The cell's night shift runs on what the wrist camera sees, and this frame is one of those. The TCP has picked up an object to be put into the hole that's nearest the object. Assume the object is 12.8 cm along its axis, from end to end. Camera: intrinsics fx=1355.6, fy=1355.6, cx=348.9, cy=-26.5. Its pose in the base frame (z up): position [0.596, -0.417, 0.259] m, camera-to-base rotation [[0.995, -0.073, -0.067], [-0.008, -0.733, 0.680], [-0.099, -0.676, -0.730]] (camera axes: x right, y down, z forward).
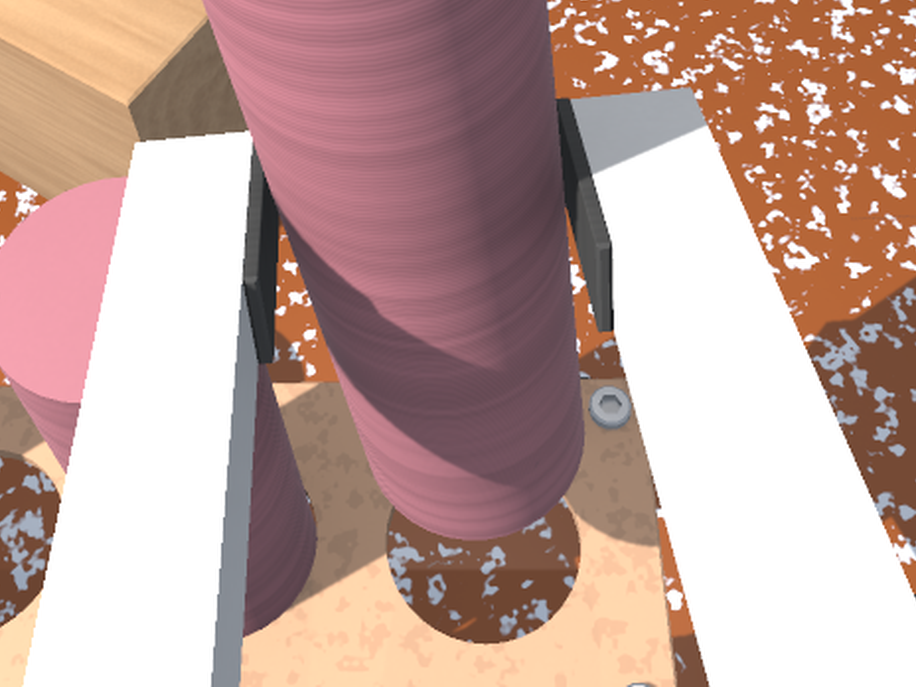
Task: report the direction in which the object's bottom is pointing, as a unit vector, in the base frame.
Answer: [0.06, -0.01, -1.00]
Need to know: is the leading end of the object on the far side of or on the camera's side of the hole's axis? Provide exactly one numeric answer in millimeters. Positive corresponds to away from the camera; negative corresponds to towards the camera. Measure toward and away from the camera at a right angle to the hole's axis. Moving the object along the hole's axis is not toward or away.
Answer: 0
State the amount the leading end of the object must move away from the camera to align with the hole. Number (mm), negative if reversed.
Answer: 0
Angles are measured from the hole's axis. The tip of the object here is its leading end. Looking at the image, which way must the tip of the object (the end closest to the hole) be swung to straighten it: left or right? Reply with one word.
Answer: left
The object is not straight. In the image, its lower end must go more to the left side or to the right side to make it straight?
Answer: left
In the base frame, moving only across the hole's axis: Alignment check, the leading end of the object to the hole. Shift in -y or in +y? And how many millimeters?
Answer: 0 mm
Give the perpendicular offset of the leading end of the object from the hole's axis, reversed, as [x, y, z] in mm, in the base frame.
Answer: [0.1, 0.3, 0.0]
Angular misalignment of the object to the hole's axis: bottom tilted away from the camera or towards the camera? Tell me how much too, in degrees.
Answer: 1° towards
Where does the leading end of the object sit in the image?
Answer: (473, 428)
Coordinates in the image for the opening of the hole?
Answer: (482, 540)
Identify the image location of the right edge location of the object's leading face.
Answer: (583, 420)
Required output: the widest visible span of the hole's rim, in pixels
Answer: 200
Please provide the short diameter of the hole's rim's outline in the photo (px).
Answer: 192
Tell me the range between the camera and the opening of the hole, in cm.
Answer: 22.2 cm
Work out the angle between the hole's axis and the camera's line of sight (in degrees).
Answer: 20
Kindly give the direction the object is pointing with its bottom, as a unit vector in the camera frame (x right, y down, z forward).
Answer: [0.16, 0.68, 0.72]
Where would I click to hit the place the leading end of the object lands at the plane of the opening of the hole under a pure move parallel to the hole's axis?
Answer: (482, 542)
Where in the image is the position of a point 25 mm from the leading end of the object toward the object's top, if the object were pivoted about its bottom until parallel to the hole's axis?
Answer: (466, 335)
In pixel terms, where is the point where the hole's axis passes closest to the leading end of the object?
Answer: (474, 426)
